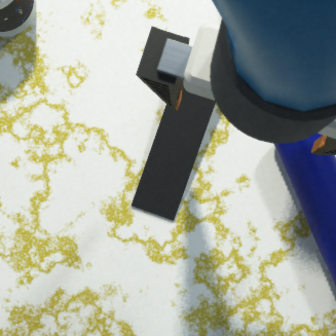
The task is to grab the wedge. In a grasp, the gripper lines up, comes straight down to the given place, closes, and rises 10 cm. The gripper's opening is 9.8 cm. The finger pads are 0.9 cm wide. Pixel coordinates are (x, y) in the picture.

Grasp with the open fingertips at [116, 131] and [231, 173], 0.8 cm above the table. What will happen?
It's held firmly, and lifts cleanly.
